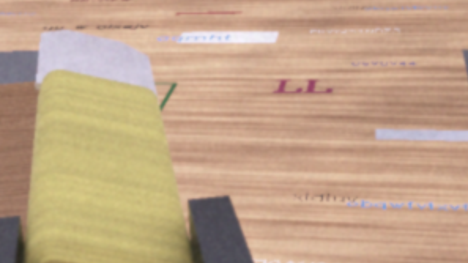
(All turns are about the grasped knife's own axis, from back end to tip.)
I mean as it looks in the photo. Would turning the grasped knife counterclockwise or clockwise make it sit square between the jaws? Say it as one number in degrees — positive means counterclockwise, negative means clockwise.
18
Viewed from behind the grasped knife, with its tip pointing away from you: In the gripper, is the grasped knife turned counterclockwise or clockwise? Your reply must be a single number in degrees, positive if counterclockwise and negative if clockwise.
-18
